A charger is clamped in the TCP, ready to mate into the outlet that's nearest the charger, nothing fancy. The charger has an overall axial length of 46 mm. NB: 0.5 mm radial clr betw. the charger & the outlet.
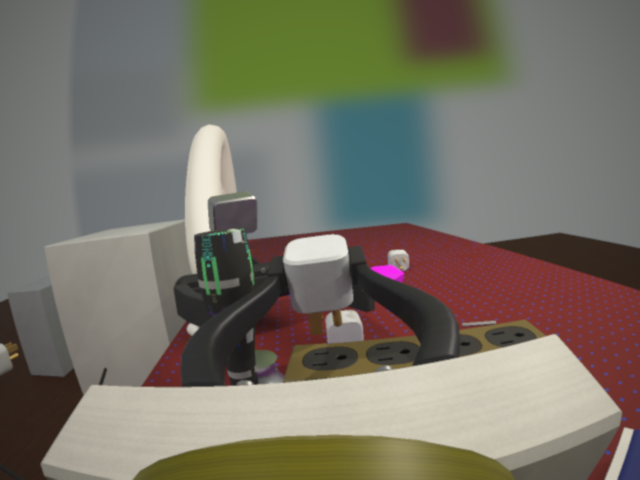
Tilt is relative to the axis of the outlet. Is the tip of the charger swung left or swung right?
It's swung right.
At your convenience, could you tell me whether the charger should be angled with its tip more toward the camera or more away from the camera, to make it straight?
Toward
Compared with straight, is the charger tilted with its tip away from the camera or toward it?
It's tilted with its tip away from the camera.
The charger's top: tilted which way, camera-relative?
Toward the camera.
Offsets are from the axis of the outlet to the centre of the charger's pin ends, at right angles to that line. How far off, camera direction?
4.8 mm too far from the camera.
